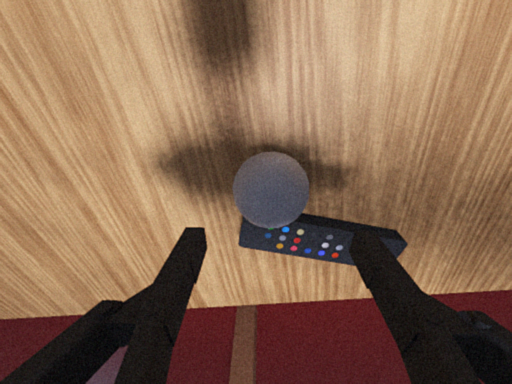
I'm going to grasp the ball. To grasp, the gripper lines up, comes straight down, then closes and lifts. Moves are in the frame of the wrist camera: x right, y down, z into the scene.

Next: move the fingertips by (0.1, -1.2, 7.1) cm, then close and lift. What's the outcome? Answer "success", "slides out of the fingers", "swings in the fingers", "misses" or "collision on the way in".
success

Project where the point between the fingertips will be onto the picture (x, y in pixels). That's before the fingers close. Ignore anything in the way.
(270, 206)

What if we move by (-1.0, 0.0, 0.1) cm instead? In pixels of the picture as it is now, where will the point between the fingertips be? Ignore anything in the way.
(259, 239)

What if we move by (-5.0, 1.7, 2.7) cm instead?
(195, 255)

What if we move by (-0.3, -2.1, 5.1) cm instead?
(266, 196)
